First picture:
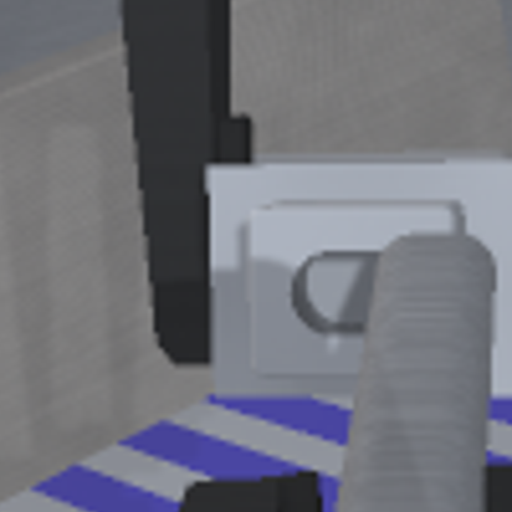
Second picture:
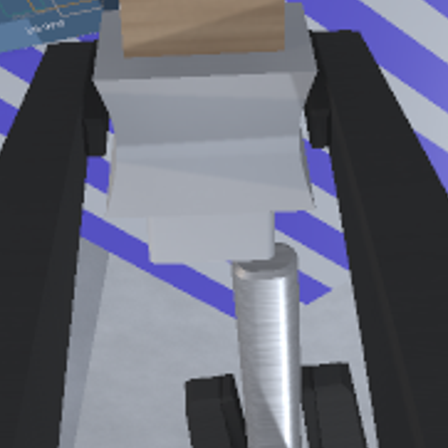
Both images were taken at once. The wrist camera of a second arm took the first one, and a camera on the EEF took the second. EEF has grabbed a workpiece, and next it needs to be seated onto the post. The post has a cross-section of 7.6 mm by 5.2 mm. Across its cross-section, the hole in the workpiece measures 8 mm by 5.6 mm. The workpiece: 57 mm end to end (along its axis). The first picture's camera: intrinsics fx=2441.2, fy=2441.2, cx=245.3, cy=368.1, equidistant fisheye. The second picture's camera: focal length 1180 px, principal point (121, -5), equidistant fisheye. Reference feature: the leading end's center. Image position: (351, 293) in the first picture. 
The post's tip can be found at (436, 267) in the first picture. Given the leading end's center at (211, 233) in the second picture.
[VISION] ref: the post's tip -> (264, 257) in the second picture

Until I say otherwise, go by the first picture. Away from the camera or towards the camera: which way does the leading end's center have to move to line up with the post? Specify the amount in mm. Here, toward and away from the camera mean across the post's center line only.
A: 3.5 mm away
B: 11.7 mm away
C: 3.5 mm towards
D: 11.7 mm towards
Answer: C

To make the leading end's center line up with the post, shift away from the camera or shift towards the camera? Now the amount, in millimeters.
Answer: 3.5 mm towards
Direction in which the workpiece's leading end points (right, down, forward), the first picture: [-0.17, 0.13, -0.98]
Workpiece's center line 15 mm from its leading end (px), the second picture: (206, 119)
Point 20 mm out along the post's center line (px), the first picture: (447, 165)

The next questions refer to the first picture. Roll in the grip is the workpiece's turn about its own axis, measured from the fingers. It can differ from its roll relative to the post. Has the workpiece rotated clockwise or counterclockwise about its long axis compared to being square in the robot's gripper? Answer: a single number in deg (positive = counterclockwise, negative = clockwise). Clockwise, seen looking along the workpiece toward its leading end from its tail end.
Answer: 0.0
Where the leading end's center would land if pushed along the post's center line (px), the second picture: (212, 244)
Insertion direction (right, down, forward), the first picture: [-0.11, 0.40, -0.91]
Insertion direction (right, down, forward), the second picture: [0.13, 0.76, 0.64]

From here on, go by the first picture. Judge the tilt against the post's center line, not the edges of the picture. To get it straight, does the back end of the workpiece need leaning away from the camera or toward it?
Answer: Toward the camera

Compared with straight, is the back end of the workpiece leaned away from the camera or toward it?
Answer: Away from the camera
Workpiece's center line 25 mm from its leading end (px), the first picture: (394, 259)

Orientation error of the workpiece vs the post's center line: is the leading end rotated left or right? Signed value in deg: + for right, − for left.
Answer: -5.7
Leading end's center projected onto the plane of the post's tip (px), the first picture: (348, 304)

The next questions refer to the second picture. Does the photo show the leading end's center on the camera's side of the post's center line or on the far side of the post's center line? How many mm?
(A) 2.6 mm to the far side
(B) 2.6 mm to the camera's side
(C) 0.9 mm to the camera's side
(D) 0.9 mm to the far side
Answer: A
